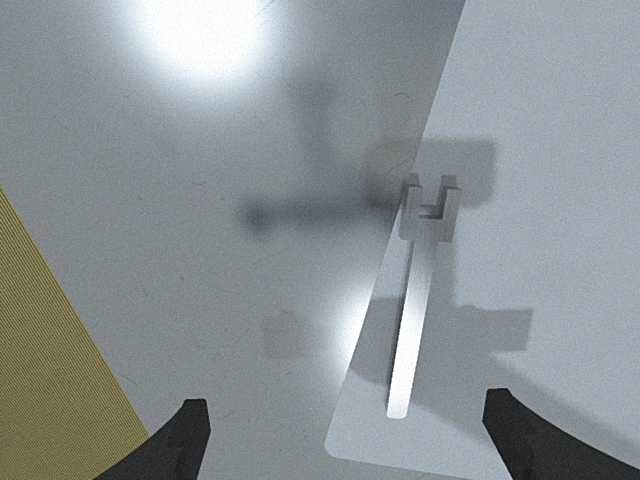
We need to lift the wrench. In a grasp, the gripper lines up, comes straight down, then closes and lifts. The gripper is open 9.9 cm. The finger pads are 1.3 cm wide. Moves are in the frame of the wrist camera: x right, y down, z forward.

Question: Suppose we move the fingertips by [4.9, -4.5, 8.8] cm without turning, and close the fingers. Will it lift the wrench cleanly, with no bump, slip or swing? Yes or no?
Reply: Yes

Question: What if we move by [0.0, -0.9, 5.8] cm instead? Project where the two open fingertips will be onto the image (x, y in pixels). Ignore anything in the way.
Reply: [241, 346] and [436, 340]

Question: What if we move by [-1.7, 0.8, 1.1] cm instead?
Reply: [173, 422] and [429, 413]

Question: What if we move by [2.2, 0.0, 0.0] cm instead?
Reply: [269, 415] and [543, 405]
